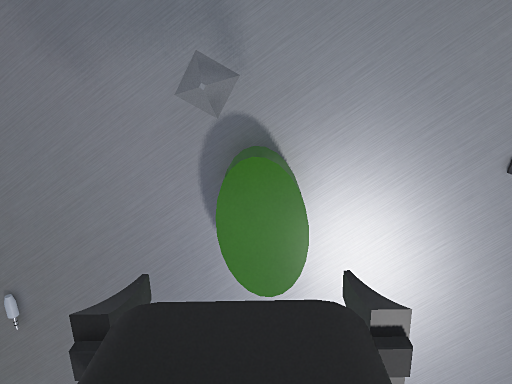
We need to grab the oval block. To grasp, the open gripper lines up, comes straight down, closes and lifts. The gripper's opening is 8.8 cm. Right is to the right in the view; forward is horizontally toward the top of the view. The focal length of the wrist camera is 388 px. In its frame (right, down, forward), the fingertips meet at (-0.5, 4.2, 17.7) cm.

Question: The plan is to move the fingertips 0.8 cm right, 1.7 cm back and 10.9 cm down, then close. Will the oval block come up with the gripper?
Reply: Yes

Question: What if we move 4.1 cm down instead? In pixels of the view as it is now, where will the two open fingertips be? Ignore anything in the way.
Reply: (170, 247) and (328, 244)

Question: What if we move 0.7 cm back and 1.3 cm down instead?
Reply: (158, 284) and (336, 281)

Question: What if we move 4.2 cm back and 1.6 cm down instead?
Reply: (165, 340) and (331, 337)

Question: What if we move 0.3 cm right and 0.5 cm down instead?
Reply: (159, 280) and (347, 276)
